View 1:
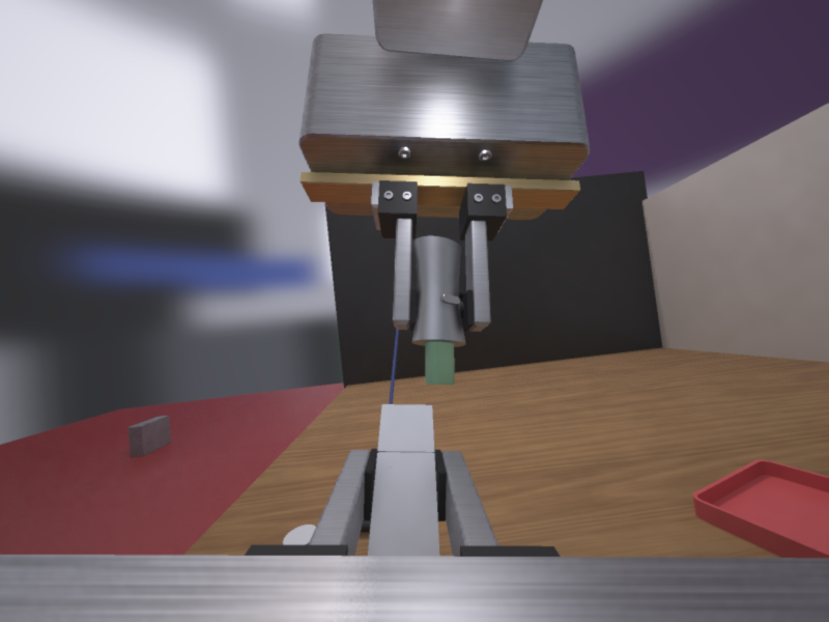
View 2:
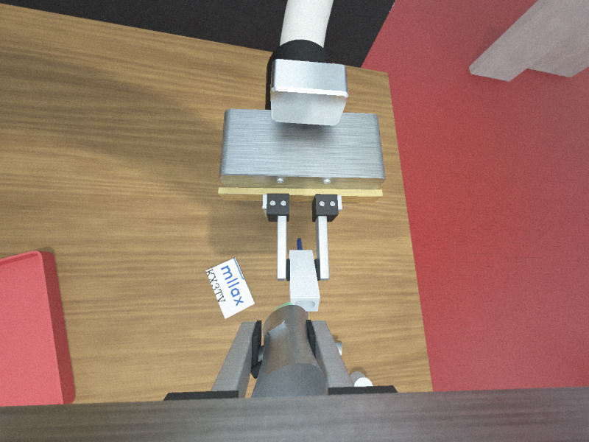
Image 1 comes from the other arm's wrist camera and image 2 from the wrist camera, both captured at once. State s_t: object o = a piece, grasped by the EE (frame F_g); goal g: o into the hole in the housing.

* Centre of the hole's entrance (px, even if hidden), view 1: (406, 414)
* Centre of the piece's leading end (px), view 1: (440, 384)
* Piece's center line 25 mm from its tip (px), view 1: (439, 324)
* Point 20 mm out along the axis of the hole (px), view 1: (407, 373)
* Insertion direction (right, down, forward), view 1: [0.00, 0.66, -0.75]
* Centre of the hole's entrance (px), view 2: (304, 304)
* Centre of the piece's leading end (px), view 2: (284, 310)
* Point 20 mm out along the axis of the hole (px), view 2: (307, 335)
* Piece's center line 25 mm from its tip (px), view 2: (285, 332)
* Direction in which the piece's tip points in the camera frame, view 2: [-0.06, 0.00, 1.00]
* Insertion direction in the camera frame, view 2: [-0.04, -0.55, 0.83]
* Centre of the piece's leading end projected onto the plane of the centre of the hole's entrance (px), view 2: (284, 297)
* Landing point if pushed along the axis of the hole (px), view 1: (441, 404)
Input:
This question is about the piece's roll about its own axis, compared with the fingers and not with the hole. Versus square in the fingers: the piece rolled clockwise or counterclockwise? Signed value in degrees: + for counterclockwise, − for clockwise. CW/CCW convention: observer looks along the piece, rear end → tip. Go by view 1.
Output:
31
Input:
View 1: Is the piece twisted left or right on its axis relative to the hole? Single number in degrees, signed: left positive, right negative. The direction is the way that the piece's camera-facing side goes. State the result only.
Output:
-31
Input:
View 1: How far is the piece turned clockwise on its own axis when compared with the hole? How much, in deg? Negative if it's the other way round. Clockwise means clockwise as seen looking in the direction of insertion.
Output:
-31
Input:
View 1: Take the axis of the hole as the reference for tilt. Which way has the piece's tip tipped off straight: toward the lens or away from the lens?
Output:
Away from the lens, by 34°.
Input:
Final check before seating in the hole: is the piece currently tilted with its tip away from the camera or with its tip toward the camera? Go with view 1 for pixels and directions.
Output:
It is tilted with its tip 34° away from the camera.
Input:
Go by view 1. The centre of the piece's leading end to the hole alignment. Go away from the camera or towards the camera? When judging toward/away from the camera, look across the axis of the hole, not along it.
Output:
Away
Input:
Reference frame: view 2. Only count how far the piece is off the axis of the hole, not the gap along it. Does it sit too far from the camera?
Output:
No.
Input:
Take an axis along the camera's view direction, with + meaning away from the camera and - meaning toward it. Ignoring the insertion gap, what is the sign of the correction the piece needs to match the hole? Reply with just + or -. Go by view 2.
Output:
+
